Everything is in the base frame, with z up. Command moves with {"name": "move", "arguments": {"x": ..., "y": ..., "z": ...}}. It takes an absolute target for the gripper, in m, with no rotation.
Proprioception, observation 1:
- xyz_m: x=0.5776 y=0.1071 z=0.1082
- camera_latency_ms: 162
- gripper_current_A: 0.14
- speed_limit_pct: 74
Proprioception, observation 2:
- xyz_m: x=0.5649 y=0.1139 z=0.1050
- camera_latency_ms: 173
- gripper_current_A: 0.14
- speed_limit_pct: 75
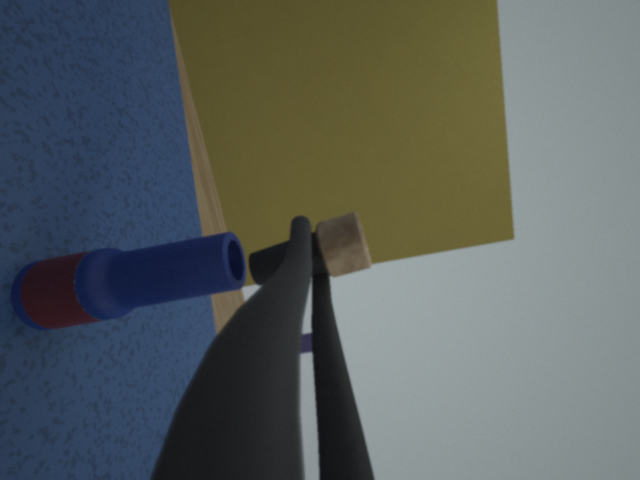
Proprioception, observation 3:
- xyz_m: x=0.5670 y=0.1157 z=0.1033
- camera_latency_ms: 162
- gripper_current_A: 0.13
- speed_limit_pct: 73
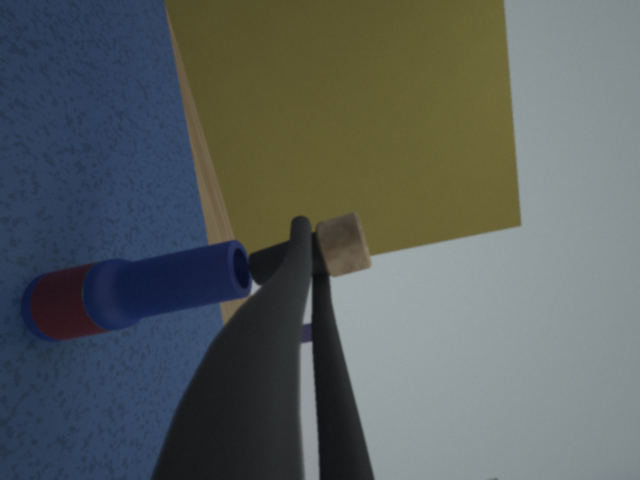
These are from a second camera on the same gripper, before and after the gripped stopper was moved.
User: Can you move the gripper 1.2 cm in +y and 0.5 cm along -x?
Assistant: {"name": "move", "arguments": {"x": 0.5620, "y": 0.1277, "z": 0.1033}}
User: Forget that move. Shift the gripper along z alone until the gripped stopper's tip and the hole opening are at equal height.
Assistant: {"name": "move", "arguments": {"x": 0.5670, "y": 0.1157, "z": 0.0983}}
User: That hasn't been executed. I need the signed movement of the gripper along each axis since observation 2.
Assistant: x=0.0021 y=0.0018 z=-0.0017
